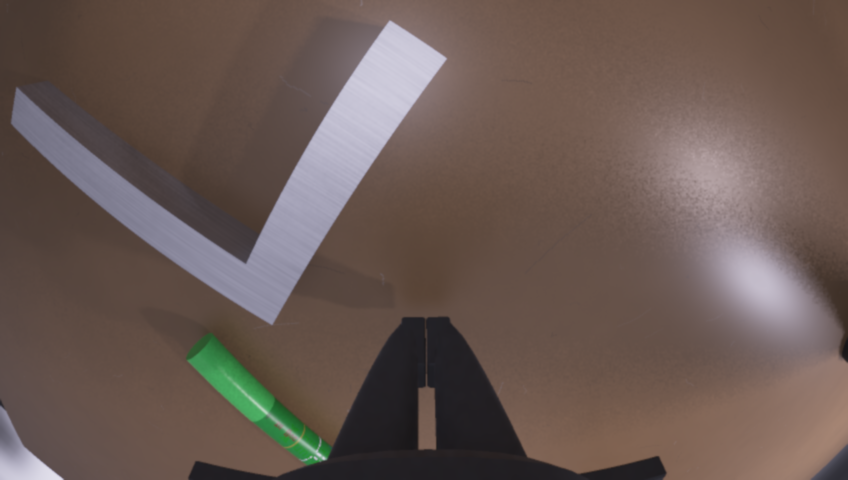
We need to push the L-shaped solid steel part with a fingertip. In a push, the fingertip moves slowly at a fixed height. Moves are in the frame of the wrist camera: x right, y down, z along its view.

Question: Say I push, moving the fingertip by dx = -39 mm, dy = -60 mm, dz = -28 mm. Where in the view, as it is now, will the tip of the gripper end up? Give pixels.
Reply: (284, 127)

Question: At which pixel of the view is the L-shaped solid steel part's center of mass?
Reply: (186, 176)

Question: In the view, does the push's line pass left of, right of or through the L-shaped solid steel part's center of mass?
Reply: Right of it

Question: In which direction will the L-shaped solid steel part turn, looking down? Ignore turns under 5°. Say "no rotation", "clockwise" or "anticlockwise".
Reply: anticlockwise
